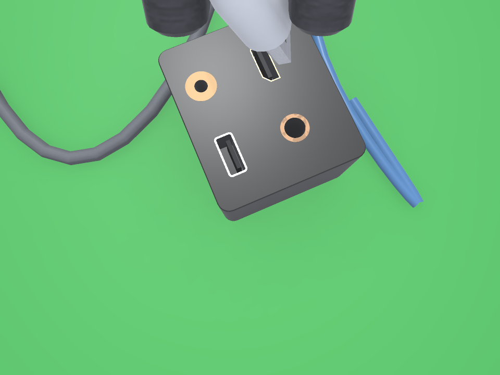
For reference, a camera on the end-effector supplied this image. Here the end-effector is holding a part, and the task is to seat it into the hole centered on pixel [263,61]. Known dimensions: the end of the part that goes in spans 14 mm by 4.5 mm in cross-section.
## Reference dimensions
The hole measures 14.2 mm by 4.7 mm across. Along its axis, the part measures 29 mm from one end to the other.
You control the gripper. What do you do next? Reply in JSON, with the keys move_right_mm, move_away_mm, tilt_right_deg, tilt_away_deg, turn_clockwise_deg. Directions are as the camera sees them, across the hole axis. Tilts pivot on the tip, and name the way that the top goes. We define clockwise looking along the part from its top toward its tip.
{"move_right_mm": -3.6, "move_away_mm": 14.8, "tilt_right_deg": 21, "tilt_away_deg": 7, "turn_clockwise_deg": -23}
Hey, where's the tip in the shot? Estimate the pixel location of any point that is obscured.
(280, 33)
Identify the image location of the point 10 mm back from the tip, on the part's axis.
(264, 9)
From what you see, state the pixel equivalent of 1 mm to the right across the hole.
3.1
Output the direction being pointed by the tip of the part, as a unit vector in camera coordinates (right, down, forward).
[0.36, 0.09, 0.93]
